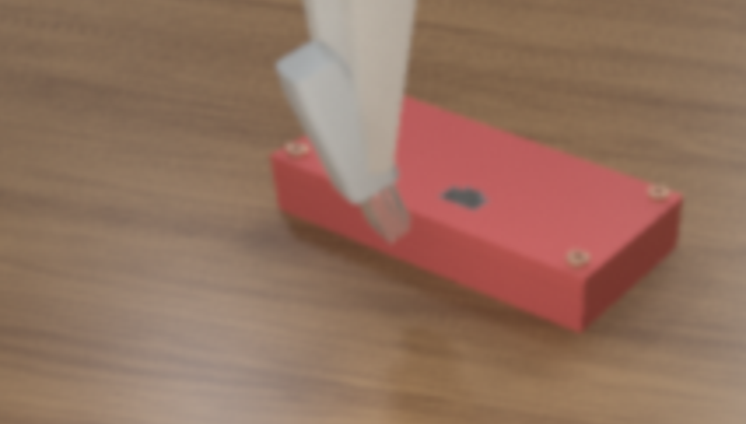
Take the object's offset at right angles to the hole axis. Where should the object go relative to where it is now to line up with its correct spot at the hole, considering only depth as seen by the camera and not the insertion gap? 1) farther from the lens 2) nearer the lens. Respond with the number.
1
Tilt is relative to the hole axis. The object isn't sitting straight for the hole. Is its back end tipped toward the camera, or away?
Toward
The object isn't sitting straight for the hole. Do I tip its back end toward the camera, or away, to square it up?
Away
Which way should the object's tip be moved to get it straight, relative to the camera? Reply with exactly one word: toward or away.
toward
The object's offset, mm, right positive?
-20.1 mm
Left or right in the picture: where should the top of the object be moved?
Right
